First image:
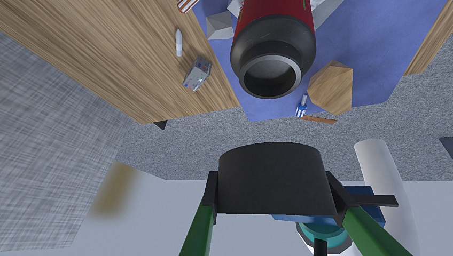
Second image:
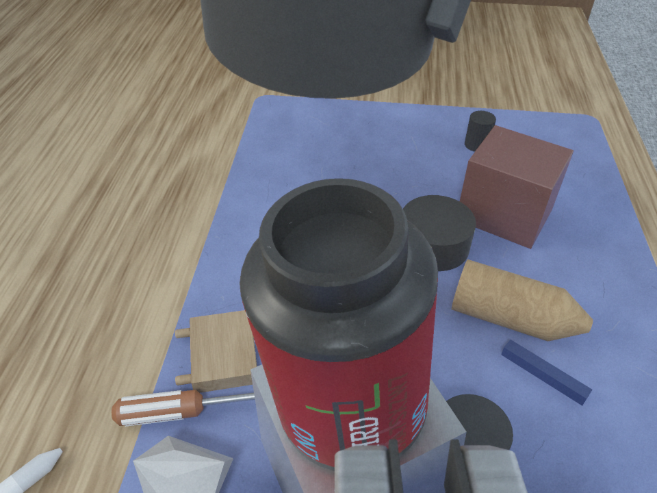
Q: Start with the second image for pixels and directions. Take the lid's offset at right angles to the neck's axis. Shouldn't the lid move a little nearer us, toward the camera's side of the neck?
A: Yes
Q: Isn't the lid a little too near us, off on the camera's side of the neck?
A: No
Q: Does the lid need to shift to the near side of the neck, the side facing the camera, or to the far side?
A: near
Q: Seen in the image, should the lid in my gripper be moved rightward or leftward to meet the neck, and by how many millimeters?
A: Leftward, 2 mm
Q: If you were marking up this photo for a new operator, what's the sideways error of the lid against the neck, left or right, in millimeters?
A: Right, 2 mm
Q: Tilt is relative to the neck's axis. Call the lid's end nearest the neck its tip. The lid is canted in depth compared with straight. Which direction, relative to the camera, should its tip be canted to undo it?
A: Toward the camera
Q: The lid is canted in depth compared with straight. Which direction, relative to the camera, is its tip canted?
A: Away from the camera
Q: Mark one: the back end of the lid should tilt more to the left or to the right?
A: left
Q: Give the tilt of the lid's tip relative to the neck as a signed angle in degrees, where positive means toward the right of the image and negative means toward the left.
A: -8°
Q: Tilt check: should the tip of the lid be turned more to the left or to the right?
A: right
